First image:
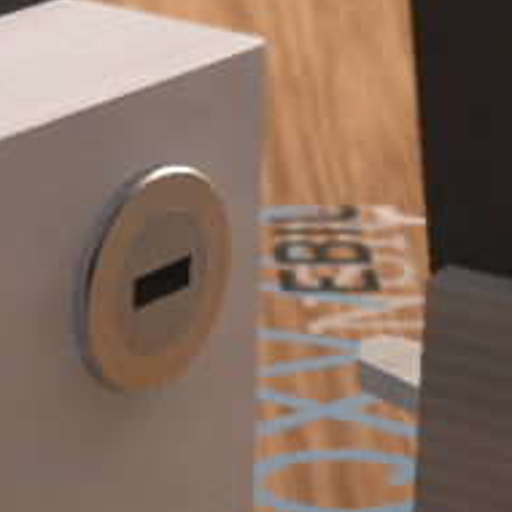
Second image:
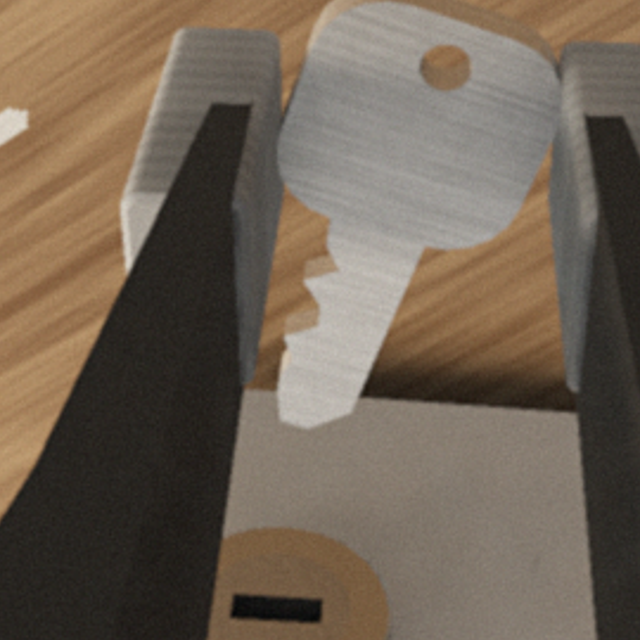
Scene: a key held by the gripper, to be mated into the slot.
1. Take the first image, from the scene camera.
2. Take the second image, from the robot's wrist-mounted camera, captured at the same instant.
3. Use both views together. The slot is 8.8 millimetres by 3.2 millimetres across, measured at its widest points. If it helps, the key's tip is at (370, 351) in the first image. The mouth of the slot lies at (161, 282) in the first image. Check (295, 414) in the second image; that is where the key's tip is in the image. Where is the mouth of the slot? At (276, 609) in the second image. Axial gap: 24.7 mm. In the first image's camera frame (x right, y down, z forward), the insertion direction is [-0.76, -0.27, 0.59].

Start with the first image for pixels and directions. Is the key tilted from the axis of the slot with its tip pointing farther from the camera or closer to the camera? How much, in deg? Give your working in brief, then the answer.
If it were straight, the key would be seen about 59° from end-on
It's seen about 47° from end-on
Its back end leans 59 - 47 = 12° closer to the camera, so its tip points farther from the camera
Answer: 12° farther

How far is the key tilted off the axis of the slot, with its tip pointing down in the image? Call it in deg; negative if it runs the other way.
-7
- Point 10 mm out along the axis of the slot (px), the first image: (244, 306)
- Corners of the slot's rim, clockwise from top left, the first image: (132, 279), (190, 254), (190, 285), (132, 311)
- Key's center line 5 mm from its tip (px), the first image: (407, 368)
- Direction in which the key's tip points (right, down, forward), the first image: [-0.57, -0.35, 0.74]
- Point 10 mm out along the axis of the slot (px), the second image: (281, 535)
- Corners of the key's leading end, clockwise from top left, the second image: (283, 400), (310, 407), (308, 428), (280, 421)
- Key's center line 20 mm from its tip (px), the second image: (368, 241)
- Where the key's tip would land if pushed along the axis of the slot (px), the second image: (282, 605)
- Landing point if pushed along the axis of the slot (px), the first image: (158, 288)
